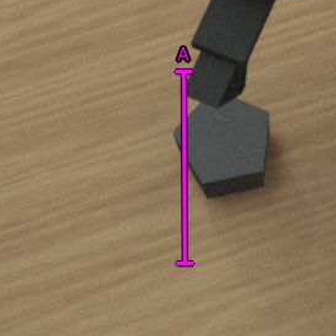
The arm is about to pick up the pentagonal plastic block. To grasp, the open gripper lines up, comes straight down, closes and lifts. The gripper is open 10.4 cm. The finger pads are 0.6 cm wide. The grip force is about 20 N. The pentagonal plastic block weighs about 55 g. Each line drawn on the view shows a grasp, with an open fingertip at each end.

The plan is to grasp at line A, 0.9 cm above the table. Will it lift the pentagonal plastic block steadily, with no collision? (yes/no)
no
